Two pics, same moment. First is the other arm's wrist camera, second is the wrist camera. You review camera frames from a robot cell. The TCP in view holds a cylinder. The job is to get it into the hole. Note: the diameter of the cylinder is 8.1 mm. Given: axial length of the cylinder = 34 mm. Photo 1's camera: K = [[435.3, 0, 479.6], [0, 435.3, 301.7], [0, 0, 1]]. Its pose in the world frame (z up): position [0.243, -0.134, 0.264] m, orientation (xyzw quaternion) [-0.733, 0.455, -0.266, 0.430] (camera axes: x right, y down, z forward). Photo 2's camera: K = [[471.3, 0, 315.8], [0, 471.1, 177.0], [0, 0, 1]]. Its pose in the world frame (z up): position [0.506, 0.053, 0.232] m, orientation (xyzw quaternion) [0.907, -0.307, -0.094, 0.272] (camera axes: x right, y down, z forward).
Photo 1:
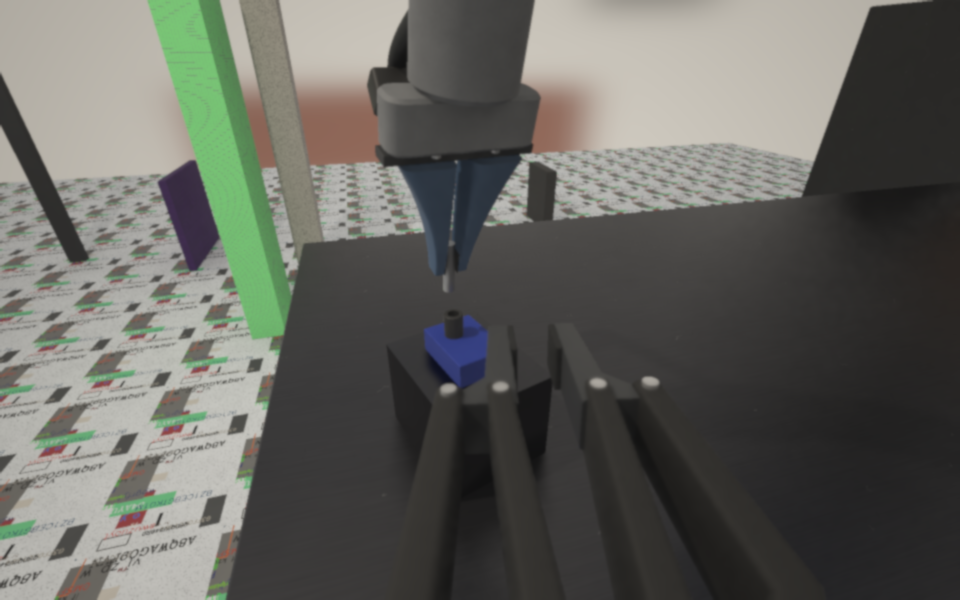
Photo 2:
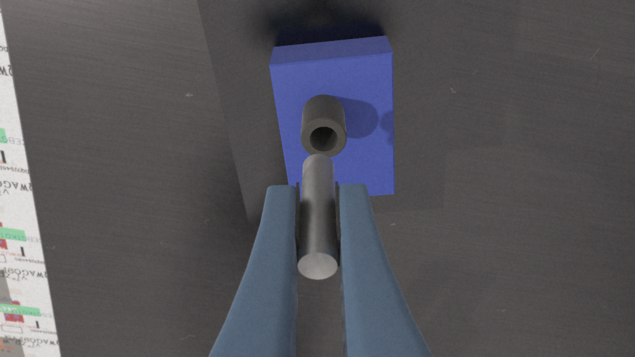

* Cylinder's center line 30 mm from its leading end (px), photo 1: (448, 249)
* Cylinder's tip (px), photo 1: (449, 289)
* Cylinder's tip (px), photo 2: (318, 166)
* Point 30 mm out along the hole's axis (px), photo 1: (451, 274)
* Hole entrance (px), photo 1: (453, 313)
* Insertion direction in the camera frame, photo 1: [0.00, 0.87, 0.49]
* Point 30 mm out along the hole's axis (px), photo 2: (324, 199)
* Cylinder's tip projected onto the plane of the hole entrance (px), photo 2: (318, 133)
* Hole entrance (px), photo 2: (323, 139)

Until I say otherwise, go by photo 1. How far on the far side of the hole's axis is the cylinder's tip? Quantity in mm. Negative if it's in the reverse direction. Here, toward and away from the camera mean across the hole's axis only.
1

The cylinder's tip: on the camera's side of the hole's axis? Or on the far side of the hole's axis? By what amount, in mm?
Far side, 1 mm
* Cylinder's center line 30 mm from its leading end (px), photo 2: (317, 251)

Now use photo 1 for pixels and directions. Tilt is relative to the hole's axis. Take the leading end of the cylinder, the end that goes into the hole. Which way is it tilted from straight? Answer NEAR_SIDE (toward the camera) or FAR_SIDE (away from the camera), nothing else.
FAR_SIDE

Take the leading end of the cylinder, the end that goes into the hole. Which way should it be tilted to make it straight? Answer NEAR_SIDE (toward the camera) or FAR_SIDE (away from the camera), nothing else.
NEAR_SIDE
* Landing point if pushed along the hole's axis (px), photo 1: (450, 312)

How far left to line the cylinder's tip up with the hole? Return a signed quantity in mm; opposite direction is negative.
-2

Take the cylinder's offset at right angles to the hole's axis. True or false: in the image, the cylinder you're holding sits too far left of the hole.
True

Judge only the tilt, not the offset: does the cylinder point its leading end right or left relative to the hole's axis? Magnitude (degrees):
Left, 1°

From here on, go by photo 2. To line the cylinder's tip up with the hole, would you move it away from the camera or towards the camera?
Away
